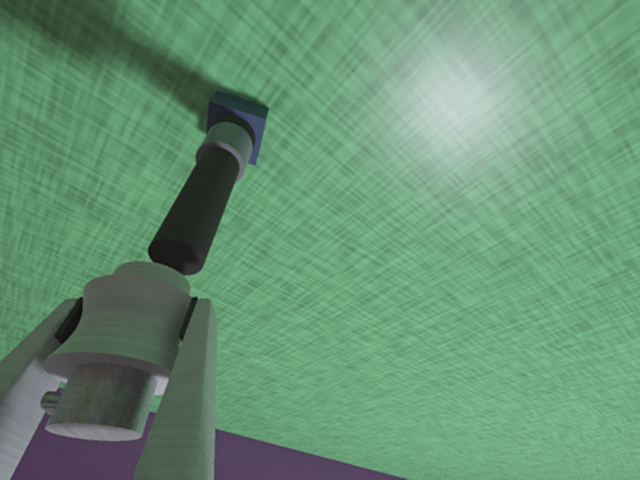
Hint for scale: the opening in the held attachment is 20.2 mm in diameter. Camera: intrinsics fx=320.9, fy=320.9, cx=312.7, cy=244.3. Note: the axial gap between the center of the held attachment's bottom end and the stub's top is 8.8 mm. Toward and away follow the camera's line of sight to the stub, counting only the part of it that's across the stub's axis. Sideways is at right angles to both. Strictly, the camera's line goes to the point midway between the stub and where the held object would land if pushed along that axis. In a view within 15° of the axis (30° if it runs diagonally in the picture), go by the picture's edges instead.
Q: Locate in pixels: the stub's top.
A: (176, 258)
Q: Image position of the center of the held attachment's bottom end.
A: (153, 282)
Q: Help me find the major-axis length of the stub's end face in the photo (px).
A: 58
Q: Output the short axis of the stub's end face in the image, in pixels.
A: 34
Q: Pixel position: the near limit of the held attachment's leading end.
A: (162, 264)
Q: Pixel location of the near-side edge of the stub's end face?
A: (184, 242)
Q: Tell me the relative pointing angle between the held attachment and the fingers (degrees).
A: 6.4
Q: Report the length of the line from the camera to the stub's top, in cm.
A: 12.7 cm
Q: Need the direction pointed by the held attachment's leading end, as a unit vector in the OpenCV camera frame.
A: [0.00, -0.76, 0.65]
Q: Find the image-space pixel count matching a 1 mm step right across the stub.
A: 2.9
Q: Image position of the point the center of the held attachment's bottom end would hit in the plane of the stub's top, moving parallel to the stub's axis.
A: (163, 263)
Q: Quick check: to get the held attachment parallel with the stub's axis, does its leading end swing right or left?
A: right
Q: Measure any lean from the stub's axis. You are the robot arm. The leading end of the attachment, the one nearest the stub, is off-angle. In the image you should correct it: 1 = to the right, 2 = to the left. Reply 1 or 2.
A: 1
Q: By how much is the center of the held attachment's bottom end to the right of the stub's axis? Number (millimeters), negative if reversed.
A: -3
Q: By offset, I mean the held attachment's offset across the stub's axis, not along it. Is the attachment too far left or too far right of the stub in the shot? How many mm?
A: Left, 3 mm
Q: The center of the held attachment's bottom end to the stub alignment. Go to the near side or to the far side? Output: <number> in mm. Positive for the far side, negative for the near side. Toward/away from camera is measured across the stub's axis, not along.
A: -6
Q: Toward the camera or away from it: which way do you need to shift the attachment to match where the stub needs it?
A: Toward
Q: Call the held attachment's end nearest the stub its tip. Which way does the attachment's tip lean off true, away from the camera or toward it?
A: Toward
